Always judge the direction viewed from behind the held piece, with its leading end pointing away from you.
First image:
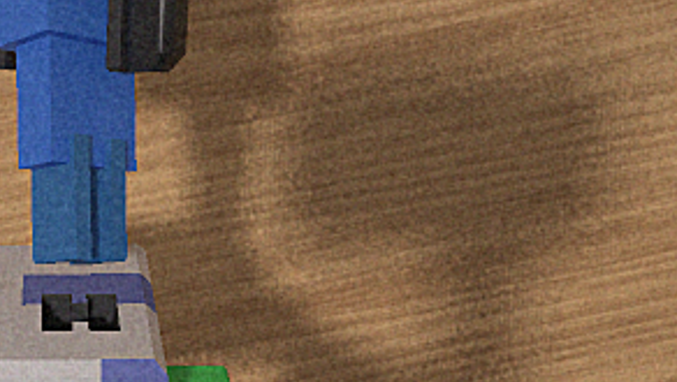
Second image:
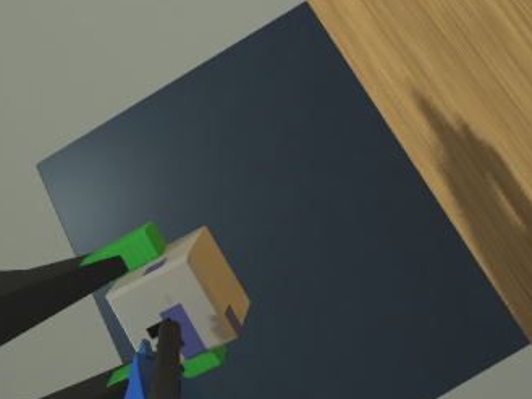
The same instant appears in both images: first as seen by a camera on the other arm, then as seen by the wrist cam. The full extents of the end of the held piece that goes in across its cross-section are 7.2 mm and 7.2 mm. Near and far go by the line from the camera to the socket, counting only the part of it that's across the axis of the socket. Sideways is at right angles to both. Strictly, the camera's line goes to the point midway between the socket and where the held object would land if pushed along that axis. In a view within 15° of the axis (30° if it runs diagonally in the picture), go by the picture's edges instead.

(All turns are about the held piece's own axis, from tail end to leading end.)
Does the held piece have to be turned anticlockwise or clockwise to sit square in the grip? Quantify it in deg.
anticlockwise, 16°
